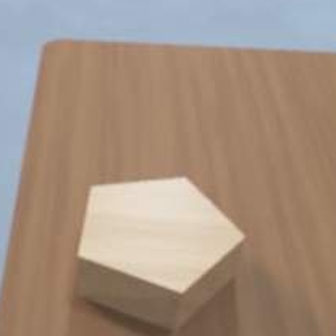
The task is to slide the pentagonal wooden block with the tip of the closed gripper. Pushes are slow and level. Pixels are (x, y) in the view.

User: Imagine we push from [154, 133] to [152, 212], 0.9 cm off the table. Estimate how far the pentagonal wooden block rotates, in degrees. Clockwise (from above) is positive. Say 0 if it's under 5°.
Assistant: 0
